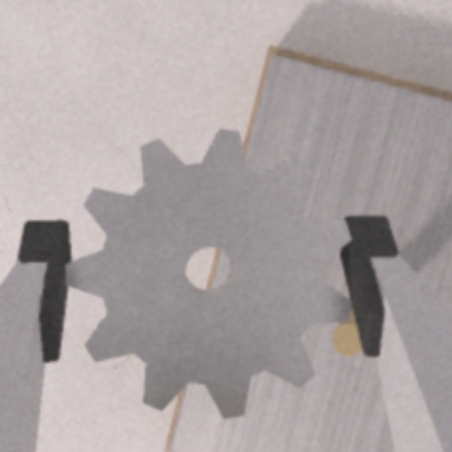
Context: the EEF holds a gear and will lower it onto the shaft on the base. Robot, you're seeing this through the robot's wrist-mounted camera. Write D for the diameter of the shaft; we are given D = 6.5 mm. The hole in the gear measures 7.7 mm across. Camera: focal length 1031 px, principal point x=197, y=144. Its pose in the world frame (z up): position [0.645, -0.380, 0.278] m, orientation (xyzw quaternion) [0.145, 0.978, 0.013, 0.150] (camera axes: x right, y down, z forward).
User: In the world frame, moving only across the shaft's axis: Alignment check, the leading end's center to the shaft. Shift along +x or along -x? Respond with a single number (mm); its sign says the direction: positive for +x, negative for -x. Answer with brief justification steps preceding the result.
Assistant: Move right ≈ 18.4 mm, along [-0.95, 0.30, 0.00]
Move down in the image ≈ 20.7 mm, along [0.30, 0.95, 0.00]
x: 18.4 × -0.95 + 20.7 × 0.3 = -11.3 mm
Answer: -11.3
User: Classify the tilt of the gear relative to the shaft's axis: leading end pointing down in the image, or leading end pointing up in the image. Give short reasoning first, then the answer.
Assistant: Leading end at x=207, y=266
10 mm back along its center line: x=209, y=270
If it were straight, that would be at x=189, y=278
The difference has a component of 8.3 px up in the image
At about 6.21 px/mm, that's 8.3 / 6.21 = 1.3 mm
Its tail end leans asin(1.3 / 10) = 7° that way, so its leading end points down in the image
Answer: down
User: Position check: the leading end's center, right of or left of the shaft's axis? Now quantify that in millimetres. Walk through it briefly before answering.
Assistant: Leading end at x=207, y=266, shaft at x=348, y=340
Gap along the axis ≈ 37.3 mm
Pushed straight on, it lands at x=258, y=233
Its miss has a component of 90.3 px left
Scale that way ≈ 4.91 px/mm
Offset = 90.3 / 4.91 = 18.4 mm
Answer: left, 18.4 mm
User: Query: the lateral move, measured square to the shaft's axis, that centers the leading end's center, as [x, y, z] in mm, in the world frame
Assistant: [-11.3, 25.2, 0.0]
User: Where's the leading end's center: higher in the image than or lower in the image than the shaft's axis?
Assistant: higher
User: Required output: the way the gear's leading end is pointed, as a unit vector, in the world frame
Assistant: [0.34, 0.03, -0.94]
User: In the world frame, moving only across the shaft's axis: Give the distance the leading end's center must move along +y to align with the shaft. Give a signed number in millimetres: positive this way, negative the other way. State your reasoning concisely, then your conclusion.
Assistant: Move right ≈ 18.4 mm, along [-0.95, 0.30, 0.00]
Move down in the image ≈ 20.7 mm, along [0.30, 0.95, 0.00]
y: 18.4 × 0.3 + 20.7 × 0.95 = 25.2 mm
Answer: 25.2
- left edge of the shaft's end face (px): x=332, y=338
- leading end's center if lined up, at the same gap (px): x=314, y=396
